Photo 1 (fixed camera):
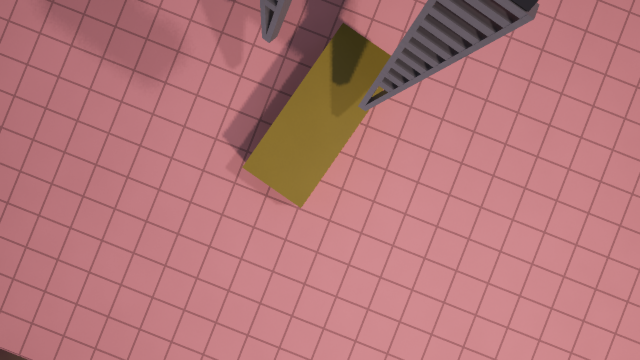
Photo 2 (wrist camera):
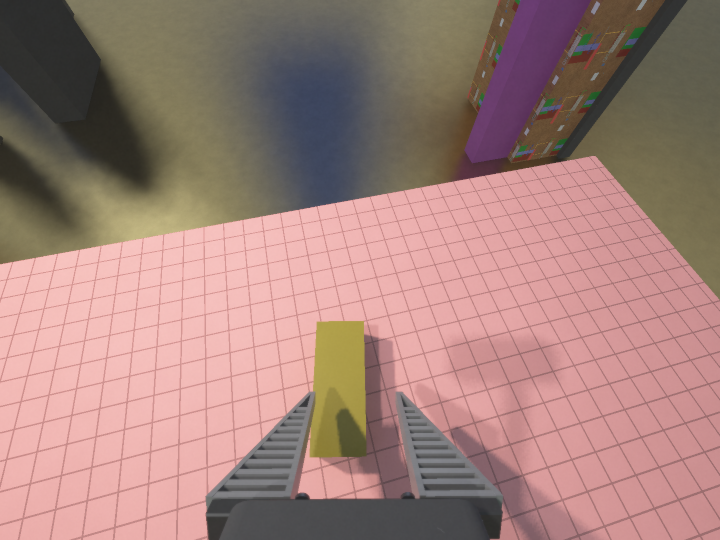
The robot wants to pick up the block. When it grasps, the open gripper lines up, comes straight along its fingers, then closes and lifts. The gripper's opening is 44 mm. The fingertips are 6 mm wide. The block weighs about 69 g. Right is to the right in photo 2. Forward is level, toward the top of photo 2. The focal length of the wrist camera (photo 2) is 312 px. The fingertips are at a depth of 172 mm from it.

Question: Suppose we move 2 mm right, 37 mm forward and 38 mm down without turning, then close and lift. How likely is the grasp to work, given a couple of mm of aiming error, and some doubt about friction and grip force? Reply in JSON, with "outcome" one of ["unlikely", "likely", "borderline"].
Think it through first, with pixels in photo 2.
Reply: Open fingertips: (328, 348) and (390, 348)
Their height above the table: 12 mm
Way in: a finger hits the block at (325, 370).
Answer: {"outcome": "unlikely"}
